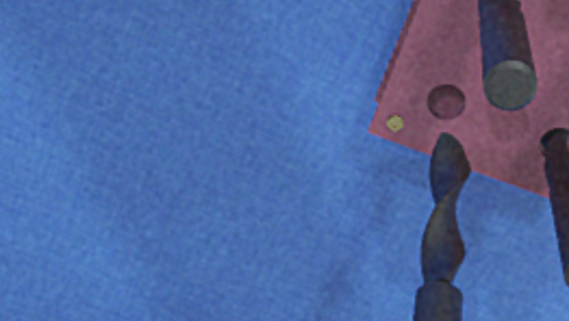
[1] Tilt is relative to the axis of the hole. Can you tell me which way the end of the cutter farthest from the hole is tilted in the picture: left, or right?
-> Left

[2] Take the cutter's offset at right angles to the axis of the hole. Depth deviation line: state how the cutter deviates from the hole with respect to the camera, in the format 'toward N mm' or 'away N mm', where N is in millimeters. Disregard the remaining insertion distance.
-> away 2 mm

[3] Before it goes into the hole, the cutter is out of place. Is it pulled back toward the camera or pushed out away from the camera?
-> Pushed out

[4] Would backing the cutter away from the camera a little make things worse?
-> Yes

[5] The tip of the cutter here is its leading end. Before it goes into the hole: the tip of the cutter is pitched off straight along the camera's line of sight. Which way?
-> Toward the lens

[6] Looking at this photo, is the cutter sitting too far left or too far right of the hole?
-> It's sitting too far right.
